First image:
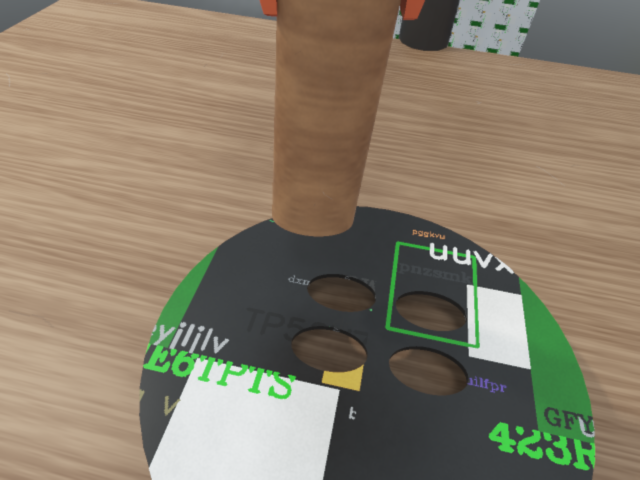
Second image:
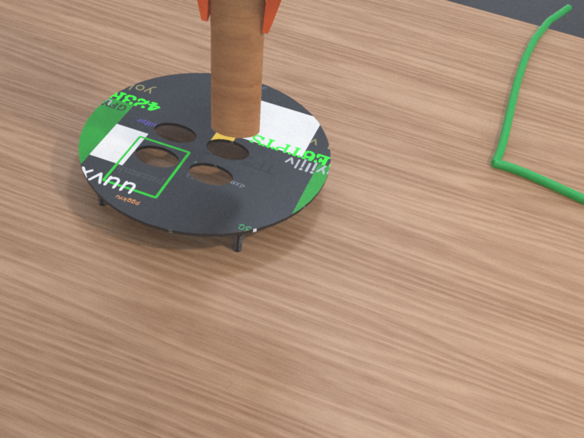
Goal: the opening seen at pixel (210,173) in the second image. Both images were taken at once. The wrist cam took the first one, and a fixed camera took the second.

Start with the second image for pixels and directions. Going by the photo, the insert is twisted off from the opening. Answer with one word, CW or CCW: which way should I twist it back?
CW
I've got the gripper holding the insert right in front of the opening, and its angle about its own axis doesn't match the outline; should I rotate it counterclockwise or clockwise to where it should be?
Rotate it 11° clockwise.
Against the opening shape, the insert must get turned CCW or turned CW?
CW
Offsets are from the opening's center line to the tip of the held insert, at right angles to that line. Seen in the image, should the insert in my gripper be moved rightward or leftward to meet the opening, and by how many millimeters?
Leftward, 11.6 mm
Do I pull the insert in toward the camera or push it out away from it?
Push it out away from the camera, 3.9 mm.
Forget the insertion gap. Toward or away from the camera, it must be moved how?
Away from the camera
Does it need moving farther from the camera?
Yes.
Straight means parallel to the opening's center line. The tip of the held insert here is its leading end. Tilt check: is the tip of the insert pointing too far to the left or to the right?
right
